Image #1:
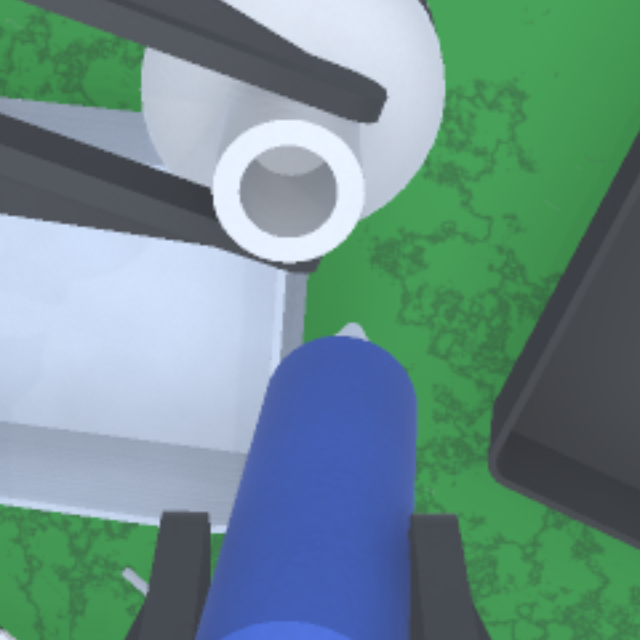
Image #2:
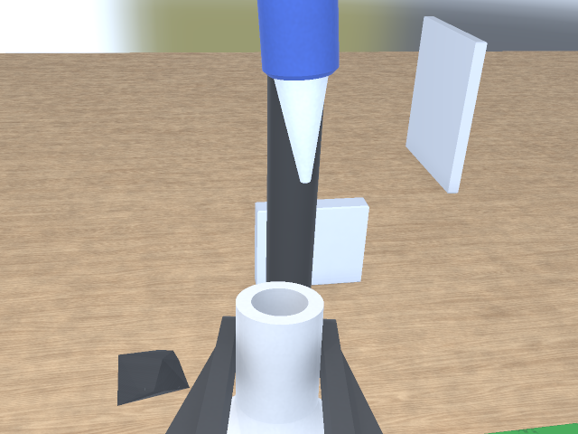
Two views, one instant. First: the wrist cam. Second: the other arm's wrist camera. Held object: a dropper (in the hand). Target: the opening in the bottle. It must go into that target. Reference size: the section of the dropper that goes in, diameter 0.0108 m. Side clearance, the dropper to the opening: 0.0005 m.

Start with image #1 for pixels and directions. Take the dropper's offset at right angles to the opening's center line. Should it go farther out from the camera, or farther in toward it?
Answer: Farther in toward the camera, 7.7 mm.

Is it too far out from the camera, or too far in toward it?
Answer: Too far out from the camera, 7.7 mm.

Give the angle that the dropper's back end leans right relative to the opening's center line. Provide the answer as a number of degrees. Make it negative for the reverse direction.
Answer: -4

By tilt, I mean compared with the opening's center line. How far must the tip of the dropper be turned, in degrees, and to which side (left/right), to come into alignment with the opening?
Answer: 4 degrees, left

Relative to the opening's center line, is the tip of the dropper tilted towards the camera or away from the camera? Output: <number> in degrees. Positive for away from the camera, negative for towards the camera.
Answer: +7

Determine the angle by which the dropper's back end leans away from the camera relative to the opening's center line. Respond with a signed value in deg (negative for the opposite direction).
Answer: -7

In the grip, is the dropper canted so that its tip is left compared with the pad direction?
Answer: no

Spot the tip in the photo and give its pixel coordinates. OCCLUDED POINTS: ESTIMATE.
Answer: [352, 332]

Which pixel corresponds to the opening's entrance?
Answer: [288, 192]

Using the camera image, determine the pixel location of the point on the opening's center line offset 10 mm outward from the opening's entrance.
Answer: [287, 222]

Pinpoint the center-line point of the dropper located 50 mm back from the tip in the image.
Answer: [322, 525]

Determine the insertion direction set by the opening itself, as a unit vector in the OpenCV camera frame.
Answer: [0.01, -0.36, 0.93]

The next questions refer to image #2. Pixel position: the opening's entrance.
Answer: [279, 301]

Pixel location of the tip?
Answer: [305, 181]

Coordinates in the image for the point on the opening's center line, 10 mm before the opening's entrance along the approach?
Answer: [281, 257]

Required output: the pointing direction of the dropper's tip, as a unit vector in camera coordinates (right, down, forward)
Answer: [0.05, 0.89, 0.45]

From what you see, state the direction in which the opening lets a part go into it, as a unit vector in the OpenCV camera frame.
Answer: [-0.03, 0.94, 0.35]

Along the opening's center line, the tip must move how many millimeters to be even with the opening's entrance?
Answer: 23.3 mm

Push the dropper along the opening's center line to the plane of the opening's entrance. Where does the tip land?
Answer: [301, 281]

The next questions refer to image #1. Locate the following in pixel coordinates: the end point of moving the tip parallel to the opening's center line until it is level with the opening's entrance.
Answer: [349, 251]
